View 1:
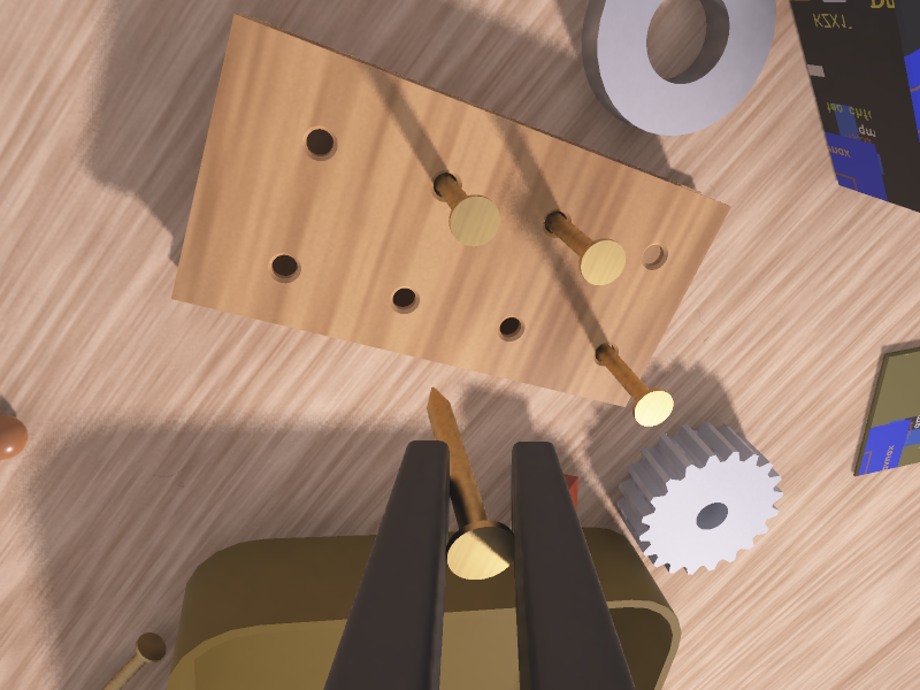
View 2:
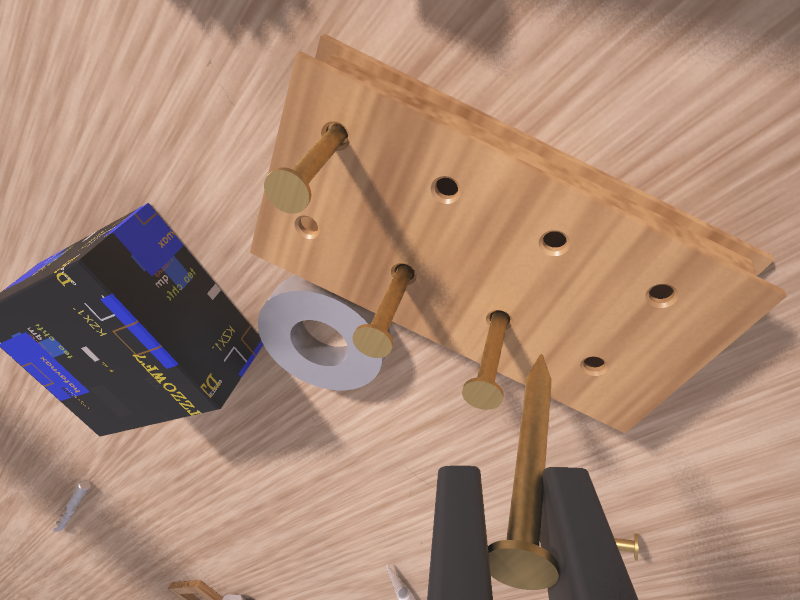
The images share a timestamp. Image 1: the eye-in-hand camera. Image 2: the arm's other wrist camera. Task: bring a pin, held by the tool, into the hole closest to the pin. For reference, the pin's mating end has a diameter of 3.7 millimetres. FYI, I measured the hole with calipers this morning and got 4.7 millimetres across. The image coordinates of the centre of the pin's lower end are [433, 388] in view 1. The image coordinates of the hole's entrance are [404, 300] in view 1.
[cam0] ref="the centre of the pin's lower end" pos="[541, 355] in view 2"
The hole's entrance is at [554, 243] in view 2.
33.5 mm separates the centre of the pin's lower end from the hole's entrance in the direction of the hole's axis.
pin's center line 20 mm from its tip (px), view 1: [457, 468]
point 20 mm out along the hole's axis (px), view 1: [421, 344]
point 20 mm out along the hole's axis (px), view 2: [545, 305]
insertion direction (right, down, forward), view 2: [0.27, -0.61, 0.74]
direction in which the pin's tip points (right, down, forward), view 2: [0.25, -0.59, 0.76]
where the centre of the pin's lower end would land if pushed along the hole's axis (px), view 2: [556, 239]
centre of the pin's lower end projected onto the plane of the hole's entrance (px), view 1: [403, 304]
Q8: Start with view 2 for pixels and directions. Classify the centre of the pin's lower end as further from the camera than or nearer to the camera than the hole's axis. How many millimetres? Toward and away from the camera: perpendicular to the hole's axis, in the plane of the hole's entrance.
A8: nearer, 0.9 mm
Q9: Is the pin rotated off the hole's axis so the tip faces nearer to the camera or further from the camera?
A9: further
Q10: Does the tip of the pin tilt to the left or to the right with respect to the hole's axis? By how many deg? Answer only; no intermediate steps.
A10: left, 1.3°
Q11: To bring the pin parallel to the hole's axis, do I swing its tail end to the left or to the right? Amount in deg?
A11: left, 1.3°
